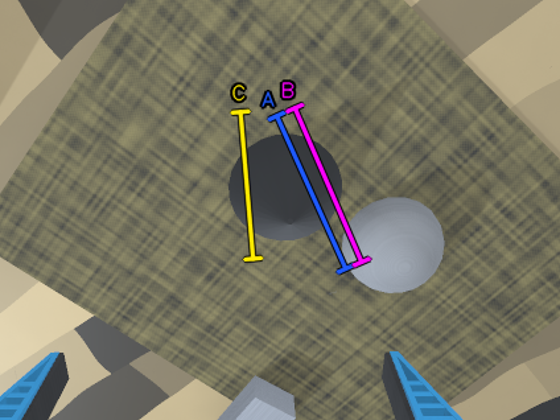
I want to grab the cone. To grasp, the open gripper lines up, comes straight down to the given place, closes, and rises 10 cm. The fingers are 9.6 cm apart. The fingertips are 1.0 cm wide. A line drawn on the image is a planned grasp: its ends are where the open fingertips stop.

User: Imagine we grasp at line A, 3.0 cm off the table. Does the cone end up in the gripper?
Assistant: No.
